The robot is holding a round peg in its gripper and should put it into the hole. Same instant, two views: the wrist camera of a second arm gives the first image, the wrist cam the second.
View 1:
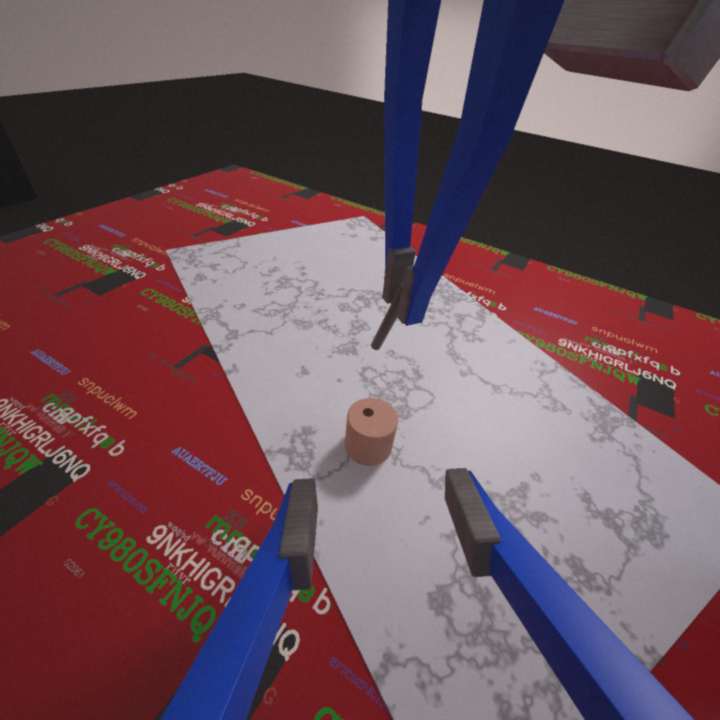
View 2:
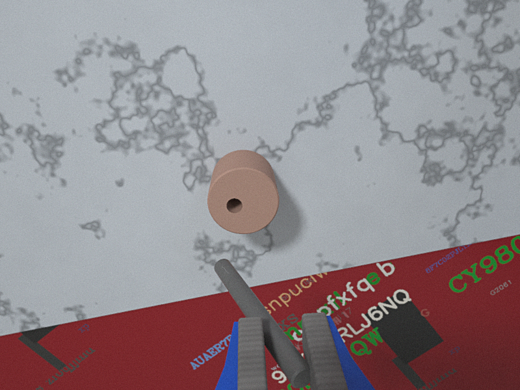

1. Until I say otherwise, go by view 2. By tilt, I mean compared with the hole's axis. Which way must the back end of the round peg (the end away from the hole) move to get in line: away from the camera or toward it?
Away from the camera
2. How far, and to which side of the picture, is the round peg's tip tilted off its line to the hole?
22° to the left
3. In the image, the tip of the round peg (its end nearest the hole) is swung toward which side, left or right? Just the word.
left
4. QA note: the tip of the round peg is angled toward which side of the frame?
Left
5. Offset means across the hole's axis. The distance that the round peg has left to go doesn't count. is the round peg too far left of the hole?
yes
